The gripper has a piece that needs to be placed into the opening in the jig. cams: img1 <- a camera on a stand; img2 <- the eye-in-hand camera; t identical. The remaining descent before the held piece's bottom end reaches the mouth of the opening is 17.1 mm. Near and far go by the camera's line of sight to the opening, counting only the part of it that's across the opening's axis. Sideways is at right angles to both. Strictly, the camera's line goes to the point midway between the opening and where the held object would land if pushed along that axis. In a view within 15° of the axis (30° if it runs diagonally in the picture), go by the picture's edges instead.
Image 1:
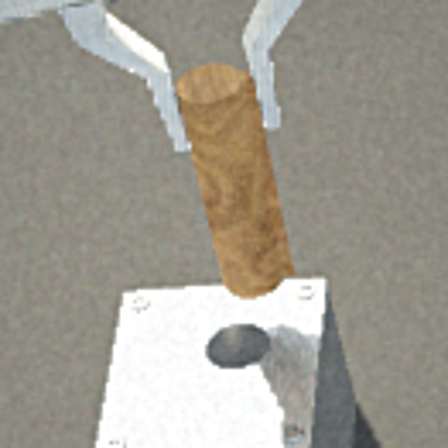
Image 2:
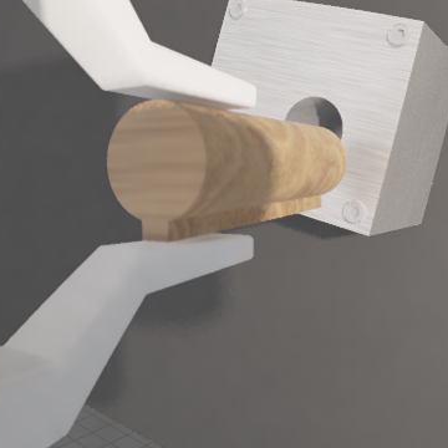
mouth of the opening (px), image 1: (237, 346)
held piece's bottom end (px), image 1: (254, 279)
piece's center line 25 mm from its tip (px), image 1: (239, 214)
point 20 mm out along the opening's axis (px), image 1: (223, 301)
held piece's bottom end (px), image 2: (313, 161)
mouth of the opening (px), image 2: (312, 129)
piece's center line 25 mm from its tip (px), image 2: (275, 161)
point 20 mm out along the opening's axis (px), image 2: (280, 122)
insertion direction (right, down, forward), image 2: [0.36, -0.01, 0.93]
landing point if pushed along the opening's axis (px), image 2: (338, 163)
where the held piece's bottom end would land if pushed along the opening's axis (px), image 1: (265, 317)
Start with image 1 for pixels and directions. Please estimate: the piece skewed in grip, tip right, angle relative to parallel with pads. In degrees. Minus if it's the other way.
-2
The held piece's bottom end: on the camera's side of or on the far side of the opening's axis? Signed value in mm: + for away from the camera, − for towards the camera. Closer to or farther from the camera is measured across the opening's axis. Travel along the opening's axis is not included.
7.9
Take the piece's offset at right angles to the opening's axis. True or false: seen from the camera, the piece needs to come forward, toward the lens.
True
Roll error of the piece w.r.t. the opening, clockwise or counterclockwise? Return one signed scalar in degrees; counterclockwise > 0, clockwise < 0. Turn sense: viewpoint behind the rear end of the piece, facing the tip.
15
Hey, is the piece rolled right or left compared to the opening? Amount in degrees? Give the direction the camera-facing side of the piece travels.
15 degrees right
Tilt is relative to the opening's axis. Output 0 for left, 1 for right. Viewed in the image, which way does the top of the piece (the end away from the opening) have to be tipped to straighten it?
0
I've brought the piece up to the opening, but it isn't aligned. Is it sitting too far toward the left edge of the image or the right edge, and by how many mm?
The right edge, 10.6 mm
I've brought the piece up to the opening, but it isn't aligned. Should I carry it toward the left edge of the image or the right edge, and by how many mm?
The left edge, 10.6 mm
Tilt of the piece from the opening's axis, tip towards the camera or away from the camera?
towards
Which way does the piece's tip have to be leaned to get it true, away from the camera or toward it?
Away
